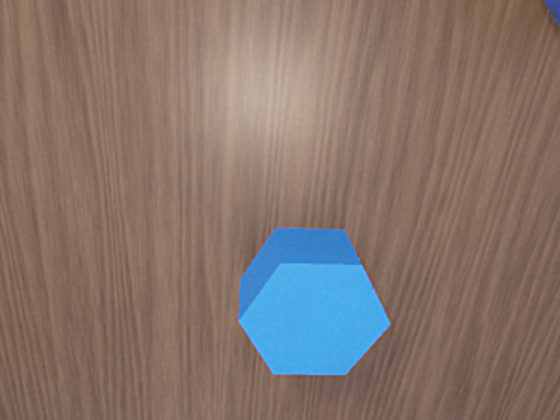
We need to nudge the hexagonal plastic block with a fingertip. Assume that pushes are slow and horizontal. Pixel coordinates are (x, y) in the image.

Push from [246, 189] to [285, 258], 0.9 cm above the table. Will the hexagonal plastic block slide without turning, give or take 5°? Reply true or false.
true

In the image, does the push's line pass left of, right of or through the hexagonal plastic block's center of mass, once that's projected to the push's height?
Through it

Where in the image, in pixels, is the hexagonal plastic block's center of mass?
[309, 300]

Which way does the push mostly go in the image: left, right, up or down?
down
